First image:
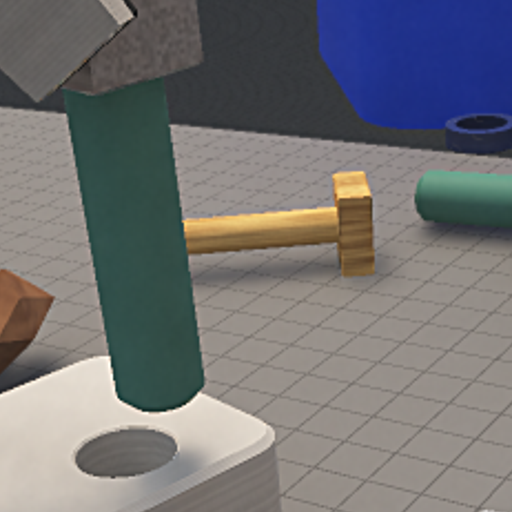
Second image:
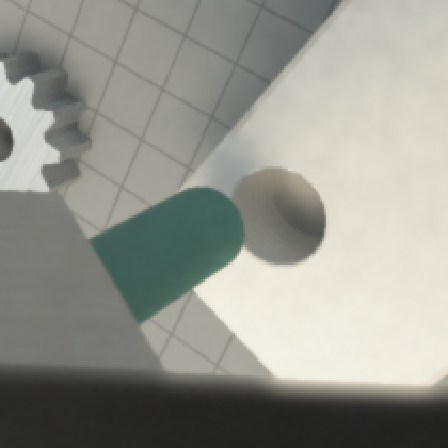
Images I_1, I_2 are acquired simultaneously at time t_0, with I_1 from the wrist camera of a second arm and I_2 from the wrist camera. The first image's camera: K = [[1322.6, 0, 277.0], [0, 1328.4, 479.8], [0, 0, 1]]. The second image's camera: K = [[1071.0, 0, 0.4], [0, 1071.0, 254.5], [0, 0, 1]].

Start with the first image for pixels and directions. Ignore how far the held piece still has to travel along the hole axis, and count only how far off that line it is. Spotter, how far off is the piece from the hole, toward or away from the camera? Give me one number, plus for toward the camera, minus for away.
+2 mm
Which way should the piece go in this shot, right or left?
It should go left.
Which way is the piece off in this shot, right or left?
It's off to the right.
